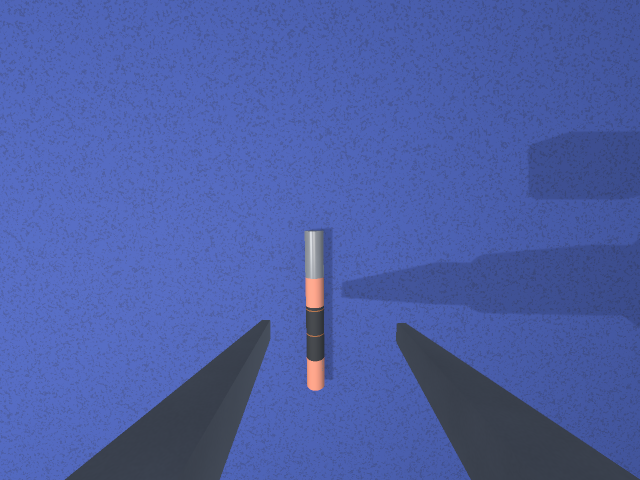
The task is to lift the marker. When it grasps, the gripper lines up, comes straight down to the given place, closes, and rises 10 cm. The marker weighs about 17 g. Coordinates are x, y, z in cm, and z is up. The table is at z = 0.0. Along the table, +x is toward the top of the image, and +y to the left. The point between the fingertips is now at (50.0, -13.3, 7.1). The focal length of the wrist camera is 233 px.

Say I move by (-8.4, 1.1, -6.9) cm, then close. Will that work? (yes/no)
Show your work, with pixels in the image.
Open fingertips: (276, 380) and (358, 382)
Their height above the table: 0.2 cm
Way in: clear.
The fingers overlap it by 1.4 cm from their tips.
Width at the pads: 1.5 cm
Once gripped, the pads press on it head-on.
Weight: about 17 g
Center of mass: (314, 309), 6.9 cm horizontally from the middle of where it's gripped
The pads can hold that.
Answer: yes

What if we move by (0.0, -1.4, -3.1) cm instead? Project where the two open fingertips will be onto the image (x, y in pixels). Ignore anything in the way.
(297, 309) and (401, 311)

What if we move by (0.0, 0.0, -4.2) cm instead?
(281, 304) and (379, 306)

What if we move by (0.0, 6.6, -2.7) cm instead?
(187, 311) and (293, 313)
